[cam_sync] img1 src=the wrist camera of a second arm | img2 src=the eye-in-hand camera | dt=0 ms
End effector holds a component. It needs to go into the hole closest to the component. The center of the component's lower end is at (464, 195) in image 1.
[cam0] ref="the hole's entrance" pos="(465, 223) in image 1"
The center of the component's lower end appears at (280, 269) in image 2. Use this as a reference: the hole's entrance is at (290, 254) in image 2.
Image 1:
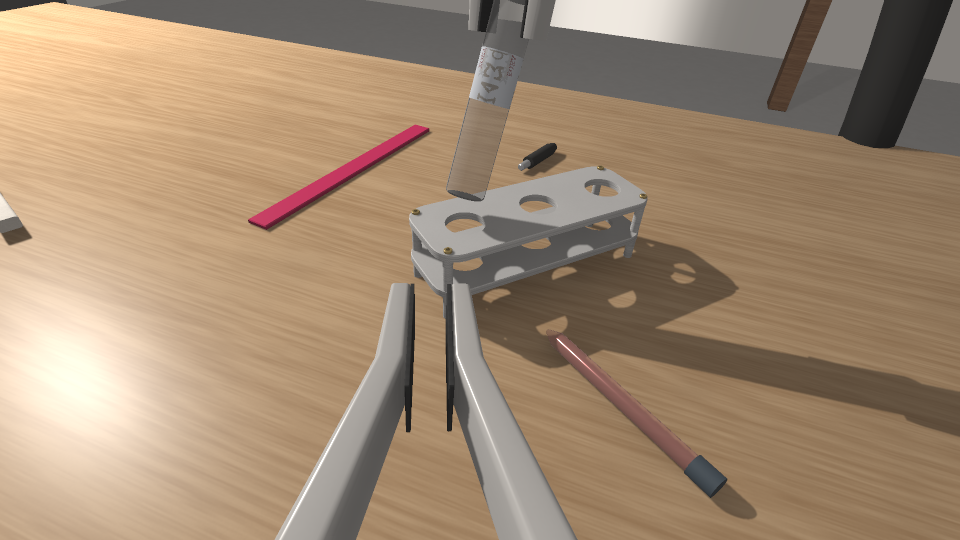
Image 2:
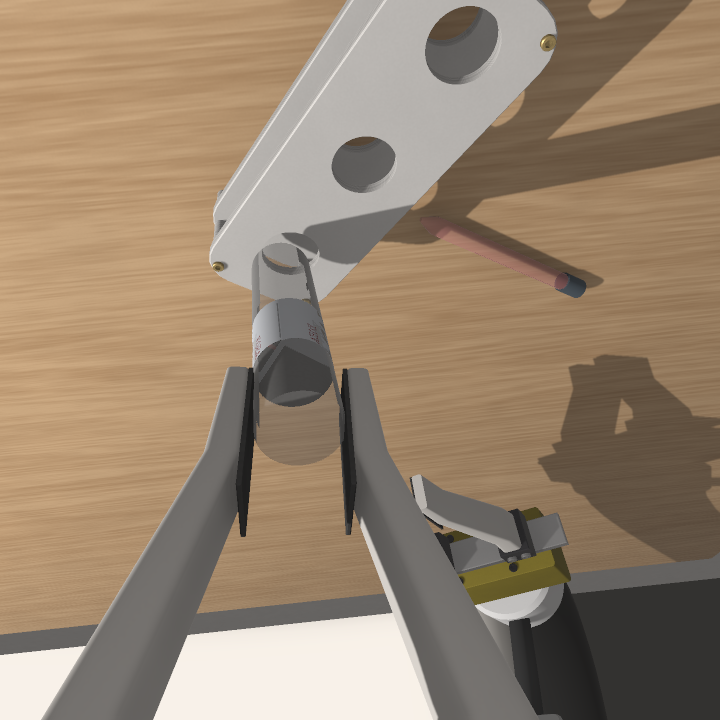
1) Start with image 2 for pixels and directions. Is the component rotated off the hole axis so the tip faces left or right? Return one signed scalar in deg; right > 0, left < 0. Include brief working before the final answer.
Tip at (280, 269)
50 mm back along its center line: (289, 338)
If it were straight, that would be at (282, 390)
The difference has a component of 8.4 px right
At about 3.59 px/mm, that's 8.4 / 3.59 = 2.3 mm
Its back end leans asin(2.3 / 50) = 3° that way, so its tip points left
Answer: -3
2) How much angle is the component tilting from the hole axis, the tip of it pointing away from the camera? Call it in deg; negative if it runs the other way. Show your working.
If it were straight, the component would be seen about 44° from end-on
It's seen about 22° from end-on
Its back end leans 44 - 22 = 22° closer to the camera, so its tip points farther from the camera
Answer: 22
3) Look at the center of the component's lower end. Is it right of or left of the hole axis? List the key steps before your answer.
Tip at (280, 269), hole at (290, 254)
Gap along the axis ≈ 12.4 mm
Pushed straight in, it lands at (280, 244)
Its miss has a component of 10.0 px left
Scale that way ≈ 2.82 px/mm
Offset = 10.0 / 2.82 = 3.5 mm
Answer: left
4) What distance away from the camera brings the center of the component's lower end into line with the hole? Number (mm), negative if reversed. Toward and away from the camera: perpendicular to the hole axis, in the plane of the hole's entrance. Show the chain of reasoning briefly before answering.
Image 2: tip at (280, 269), hole at (290, 254)
Image 1: tip at (464, 195), hole at (465, 223)
Let g be the gap along the axis, d the offset away from image 2's camera, and s the offset to the right in image 2
s ≈ -3.5 mm
In image 2 it looks 5.1 mm out along the axis: 0.68 g + 0.73 d + 0.01 s = 5.1
In image 1 it looks 13.6 mm out along the axis: 0.84 g - 0.47 d - 0.27 s = 13.6
Solving: g = 12.5 mm, d = -4.6 mm
Answer: 4.6
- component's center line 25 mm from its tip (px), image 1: (477, 145)
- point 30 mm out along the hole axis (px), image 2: (292, 317)
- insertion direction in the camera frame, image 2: [-0.09, -0.80, 0.59]
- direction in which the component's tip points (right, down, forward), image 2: [-0.16, -0.51, 0.85]
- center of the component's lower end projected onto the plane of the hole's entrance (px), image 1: (463, 216)
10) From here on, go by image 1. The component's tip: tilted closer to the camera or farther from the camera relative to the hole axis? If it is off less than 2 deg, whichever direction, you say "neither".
closer
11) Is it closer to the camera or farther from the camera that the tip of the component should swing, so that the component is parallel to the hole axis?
farther
